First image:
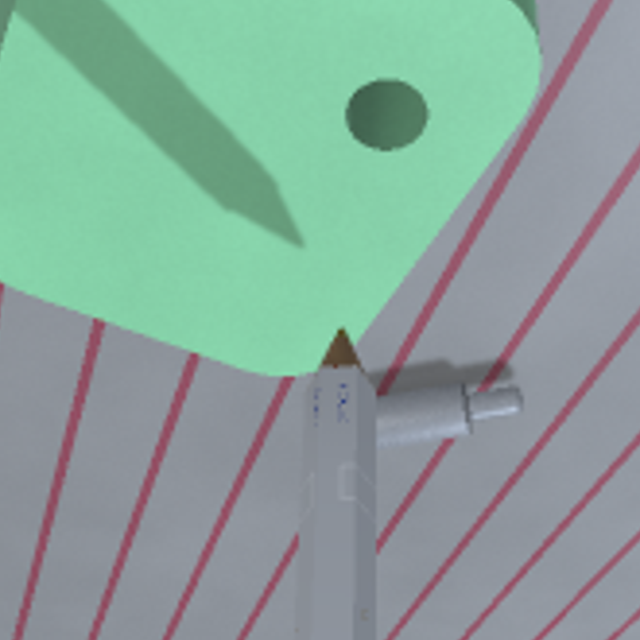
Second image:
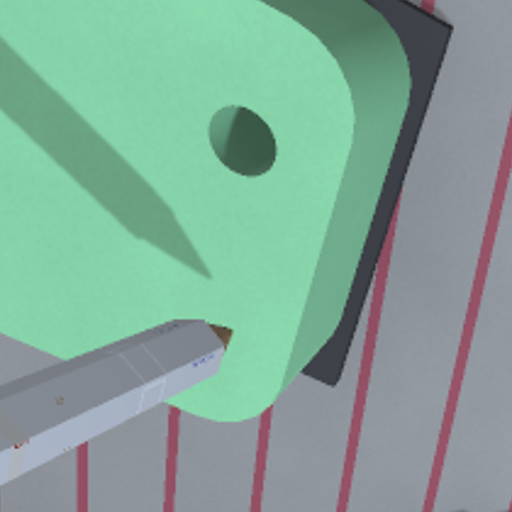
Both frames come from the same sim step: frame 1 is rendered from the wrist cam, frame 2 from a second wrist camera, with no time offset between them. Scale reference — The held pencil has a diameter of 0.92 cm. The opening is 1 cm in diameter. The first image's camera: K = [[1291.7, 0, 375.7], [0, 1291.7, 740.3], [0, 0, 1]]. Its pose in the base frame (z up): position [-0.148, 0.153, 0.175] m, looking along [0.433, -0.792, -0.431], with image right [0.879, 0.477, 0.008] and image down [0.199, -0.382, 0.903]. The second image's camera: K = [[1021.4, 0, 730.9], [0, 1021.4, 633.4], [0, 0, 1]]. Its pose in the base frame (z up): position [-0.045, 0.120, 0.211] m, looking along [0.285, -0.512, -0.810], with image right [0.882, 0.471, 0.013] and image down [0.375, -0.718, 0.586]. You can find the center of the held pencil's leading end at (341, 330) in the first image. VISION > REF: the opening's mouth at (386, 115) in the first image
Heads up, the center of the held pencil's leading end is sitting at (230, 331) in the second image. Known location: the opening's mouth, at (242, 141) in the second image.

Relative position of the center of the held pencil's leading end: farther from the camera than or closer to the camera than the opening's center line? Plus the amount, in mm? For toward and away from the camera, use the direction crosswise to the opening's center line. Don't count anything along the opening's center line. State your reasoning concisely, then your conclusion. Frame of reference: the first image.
The first image: leading end at (341, 330), opening at (386, 115)
The second image: leading end at (230, 331), opening at (242, 141)
Let g be the gap along the axis, d the offset away from the first image's camera, and s the offset to the right in the first image
s ≈ -5.9 mm
In the first image it looks 26.1 mm out along the axis: 0.63 g + 0.78 d + 0.02 s = 26.1
In the second image it looks 21.9 mm across the axis (down is positive): 0.92 d + 0.39 s = 21.9
Solving: g = 9.0 mm, d = 26.3 mm
Answer: farther, 26.3 mm

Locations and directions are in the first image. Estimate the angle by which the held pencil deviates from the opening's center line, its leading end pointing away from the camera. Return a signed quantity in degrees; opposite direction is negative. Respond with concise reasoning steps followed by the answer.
If it were straight, the held pencil would be seen about 47° from end-on
It's seen about 38° from end-on
Its back end leans 47 - 38 = 9° closer to the camera, so its leading end points farther from the camera
Answer: 9

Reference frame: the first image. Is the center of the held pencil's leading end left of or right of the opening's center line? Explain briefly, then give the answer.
Leading end at (341, 330), opening at (386, 115)
Gap along the axis ≈ 9.3 mm
Pushed straight in, it lands at (342, 279)
Its miss has a component of 45.2 px left
Scale that way ≈ 7.69 px/mm
Offset = 45.2 / 7.69 = 5.9 mm
Answer: left

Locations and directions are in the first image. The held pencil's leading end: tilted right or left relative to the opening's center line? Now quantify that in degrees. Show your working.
Leading end at (341, 330)
30 mm back along its center line: (338, 488)
If it were straight, that would be at (340, 512)
The difference has a component of 2.0 px left
At about 8.03 px/mm, that's 2.0 / 8.03 = 0.2 mm
Its back end leans asin(0.2 / 30) = 0° that way
Answer: 0°
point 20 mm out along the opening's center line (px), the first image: (388, 237)
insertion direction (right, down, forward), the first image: [-0.01, -0.90, 0.43]
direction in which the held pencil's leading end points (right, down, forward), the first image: [0.00, -0.83, 0.56]
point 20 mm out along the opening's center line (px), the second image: (188, 170)
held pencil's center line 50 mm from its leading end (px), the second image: (45, 413)
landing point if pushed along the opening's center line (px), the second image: (251, 312)
